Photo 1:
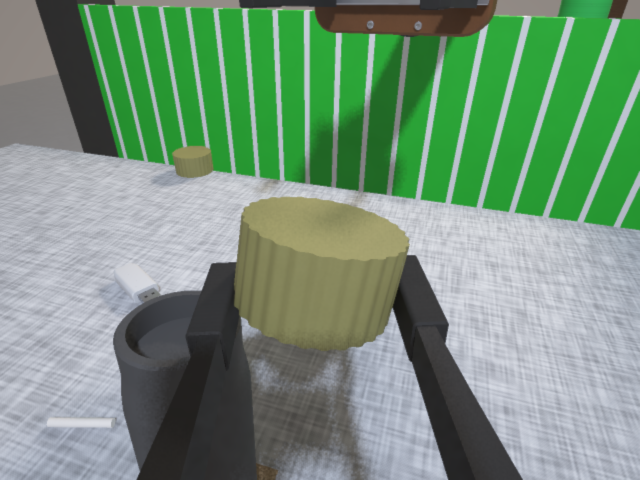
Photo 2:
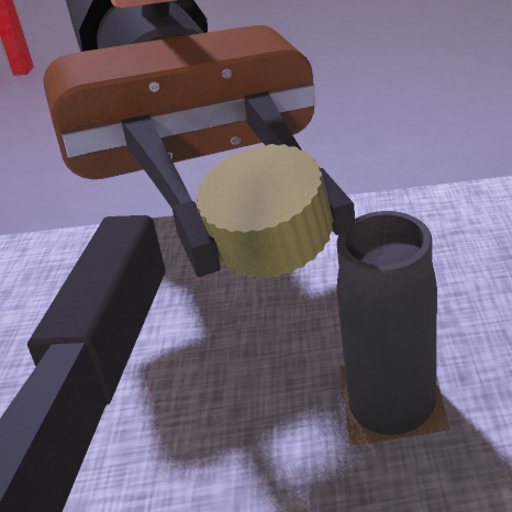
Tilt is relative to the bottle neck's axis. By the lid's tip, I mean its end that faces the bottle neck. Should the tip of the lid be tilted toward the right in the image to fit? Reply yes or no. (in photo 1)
yes
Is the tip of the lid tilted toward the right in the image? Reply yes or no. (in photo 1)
no
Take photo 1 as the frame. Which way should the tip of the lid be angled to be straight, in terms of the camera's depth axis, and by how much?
Away from the camera, 3.7°
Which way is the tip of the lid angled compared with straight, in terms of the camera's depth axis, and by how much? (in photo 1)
Toward the camera, 3.7°
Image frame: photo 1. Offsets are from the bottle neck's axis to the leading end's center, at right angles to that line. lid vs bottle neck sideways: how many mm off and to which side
39.0 mm, right
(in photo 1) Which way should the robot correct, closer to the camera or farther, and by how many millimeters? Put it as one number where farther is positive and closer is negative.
+15.0 mm
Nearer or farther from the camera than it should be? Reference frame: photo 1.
nearer
